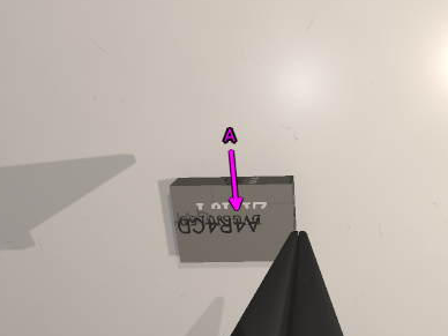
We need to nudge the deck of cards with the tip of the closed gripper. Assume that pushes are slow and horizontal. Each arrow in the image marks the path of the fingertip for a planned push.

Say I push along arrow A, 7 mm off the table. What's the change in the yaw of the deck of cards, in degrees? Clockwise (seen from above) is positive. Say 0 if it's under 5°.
0
